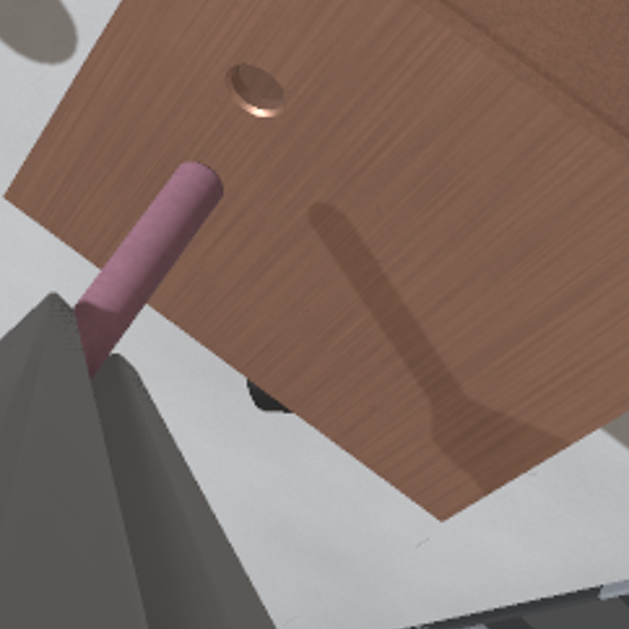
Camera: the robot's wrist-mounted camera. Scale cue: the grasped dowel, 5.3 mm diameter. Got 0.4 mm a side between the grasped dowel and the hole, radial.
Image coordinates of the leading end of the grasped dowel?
(203, 178)

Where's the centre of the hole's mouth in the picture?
(255, 90)

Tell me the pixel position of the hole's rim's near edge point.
(266, 75)

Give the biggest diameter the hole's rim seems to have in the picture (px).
58 px

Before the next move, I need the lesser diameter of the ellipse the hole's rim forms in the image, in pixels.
37 px

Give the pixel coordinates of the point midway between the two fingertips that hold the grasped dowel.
(61, 357)

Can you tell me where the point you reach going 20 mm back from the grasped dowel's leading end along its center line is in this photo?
(100, 317)

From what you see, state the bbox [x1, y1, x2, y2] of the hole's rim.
[229, 67, 281, 113]

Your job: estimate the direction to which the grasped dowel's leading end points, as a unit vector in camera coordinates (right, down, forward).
[0.51, -0.66, 0.55]

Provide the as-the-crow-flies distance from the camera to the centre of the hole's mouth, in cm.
17.6 cm

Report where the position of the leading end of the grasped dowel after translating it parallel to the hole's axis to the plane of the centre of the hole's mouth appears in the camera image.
(253, 108)

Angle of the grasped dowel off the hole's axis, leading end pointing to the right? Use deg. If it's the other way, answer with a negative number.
0.7

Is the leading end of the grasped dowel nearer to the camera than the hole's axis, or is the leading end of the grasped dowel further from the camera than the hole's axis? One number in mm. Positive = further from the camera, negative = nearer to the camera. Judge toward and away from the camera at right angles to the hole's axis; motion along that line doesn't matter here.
2.4

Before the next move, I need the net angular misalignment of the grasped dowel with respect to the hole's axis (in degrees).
0.7°
